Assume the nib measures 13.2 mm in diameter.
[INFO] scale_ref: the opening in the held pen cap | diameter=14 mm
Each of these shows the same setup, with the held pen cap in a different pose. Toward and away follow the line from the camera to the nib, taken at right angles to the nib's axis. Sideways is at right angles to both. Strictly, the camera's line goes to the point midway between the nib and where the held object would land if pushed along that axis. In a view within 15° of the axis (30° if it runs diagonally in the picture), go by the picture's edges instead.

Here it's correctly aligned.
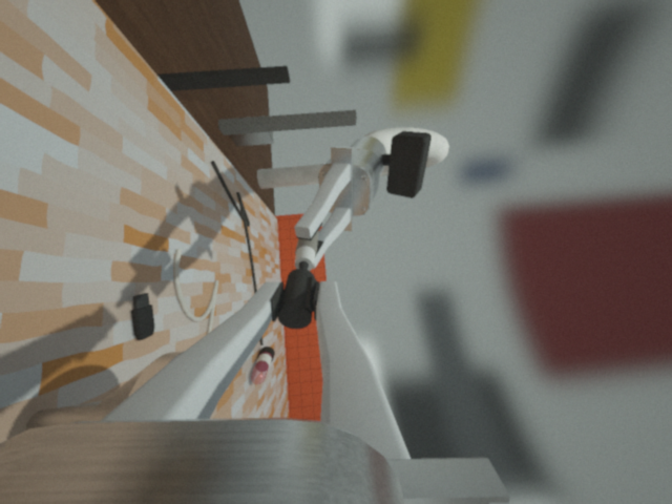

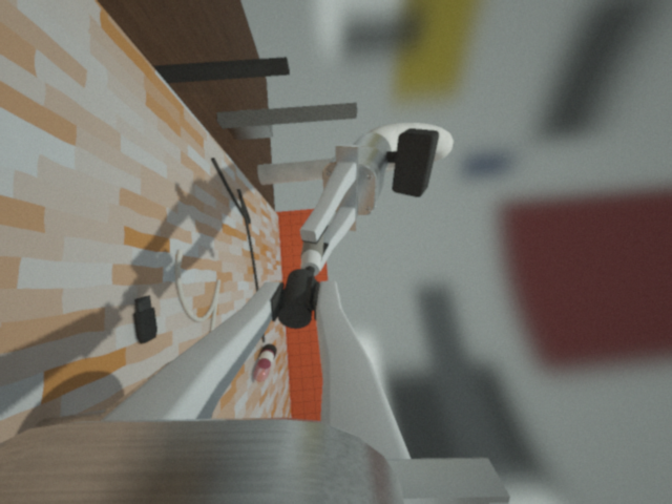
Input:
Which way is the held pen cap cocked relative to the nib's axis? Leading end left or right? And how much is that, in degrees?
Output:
right, 1°
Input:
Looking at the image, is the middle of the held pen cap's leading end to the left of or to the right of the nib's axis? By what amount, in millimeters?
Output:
left, 4 mm

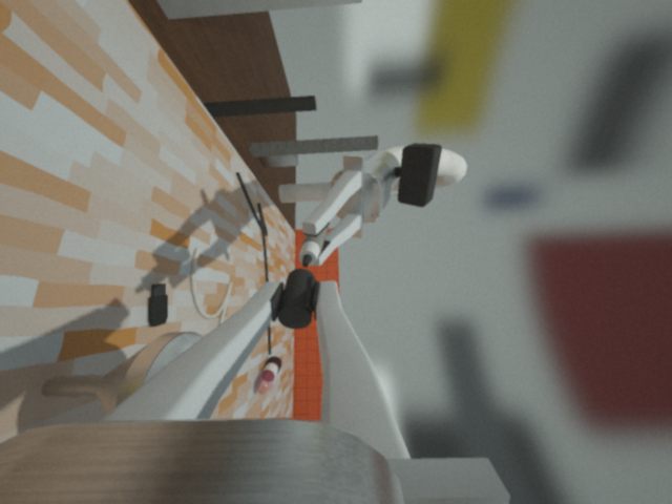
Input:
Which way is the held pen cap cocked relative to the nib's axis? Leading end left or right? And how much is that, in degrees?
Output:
left, 7°
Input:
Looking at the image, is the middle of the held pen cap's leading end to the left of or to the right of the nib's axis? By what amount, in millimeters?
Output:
right, 1 mm

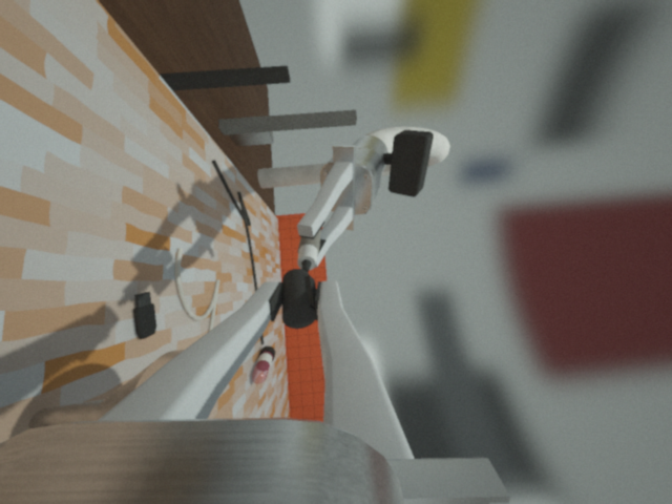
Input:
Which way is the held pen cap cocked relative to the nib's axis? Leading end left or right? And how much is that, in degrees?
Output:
left, 10°
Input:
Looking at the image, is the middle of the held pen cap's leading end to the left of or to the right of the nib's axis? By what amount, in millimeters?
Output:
left, 4 mm

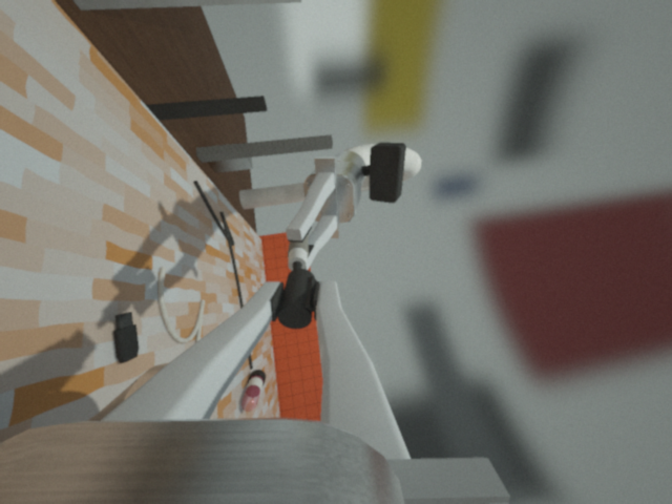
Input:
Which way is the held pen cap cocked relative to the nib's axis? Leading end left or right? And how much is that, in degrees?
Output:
right, 5°
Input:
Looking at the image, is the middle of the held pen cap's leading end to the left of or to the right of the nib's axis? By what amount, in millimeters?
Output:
right, 3 mm

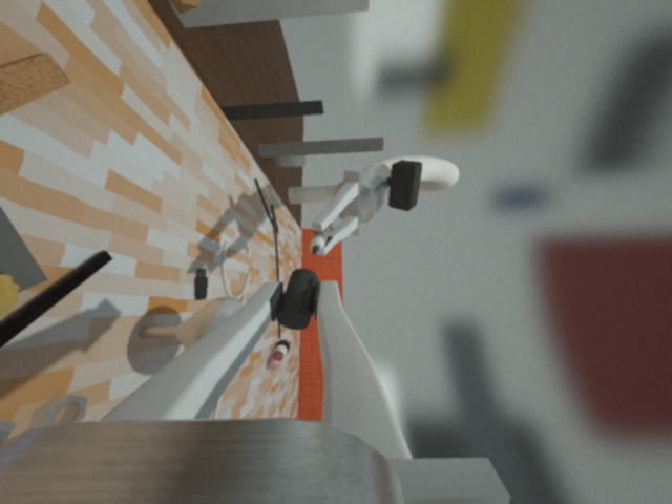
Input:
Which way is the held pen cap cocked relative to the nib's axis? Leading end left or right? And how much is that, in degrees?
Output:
left, 4°
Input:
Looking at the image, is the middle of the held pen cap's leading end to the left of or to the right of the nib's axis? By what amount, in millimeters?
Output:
0 mm
